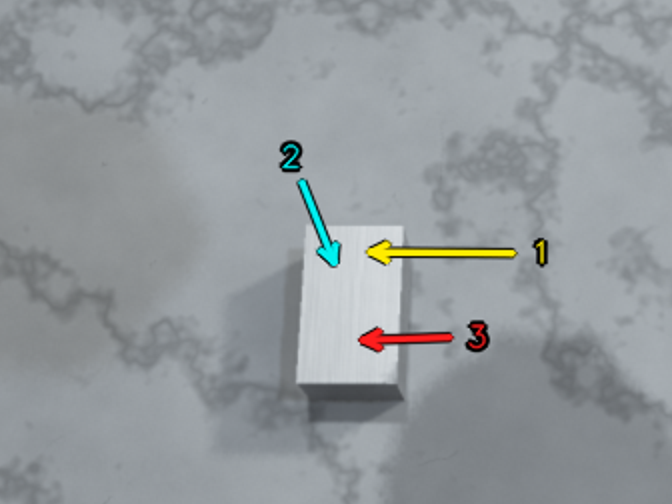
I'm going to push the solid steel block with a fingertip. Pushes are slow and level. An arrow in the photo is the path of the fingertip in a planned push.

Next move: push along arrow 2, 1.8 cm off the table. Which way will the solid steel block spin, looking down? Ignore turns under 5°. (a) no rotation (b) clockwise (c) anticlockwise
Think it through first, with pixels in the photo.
The push goes from (302, 182) to (334, 262).
In the photo, it goes mostly down.
The center of mass is at (356, 314). Projected to the push's height, it's at (353, 309).
The push's line passes through the center of mass.
Pushing down, through the center of mass, slides it with almost no turn.
Answer: a
